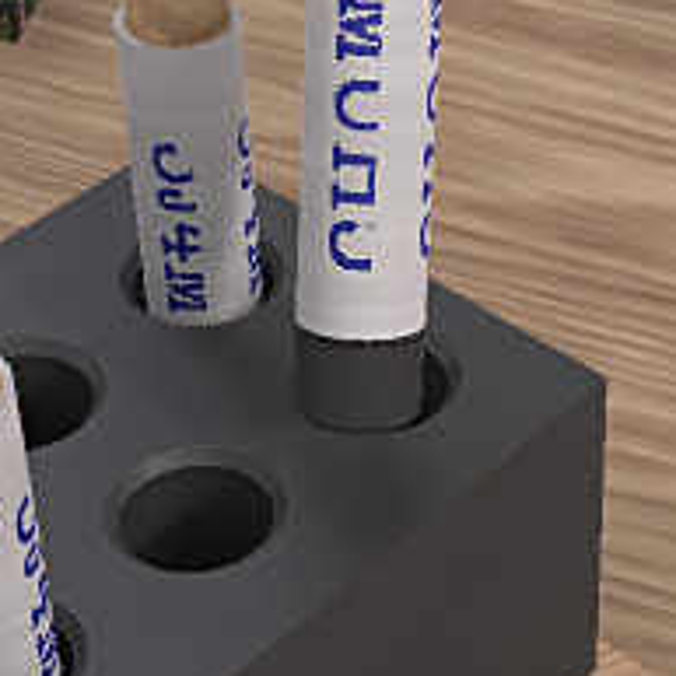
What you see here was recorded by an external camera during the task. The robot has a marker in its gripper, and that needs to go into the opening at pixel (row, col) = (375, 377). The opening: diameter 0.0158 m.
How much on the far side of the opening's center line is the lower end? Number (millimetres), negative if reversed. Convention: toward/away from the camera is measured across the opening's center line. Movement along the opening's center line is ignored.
-14.2
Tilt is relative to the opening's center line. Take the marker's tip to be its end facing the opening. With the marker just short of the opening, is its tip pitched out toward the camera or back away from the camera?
Out toward the camera
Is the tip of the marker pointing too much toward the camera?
Yes
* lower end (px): [356, 414]
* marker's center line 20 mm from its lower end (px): [364, 230]
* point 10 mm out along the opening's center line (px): [374, 306]
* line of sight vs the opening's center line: 48°
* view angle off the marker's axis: 69°
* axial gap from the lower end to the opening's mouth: 7.3 mm
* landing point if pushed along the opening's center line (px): [358, 465]
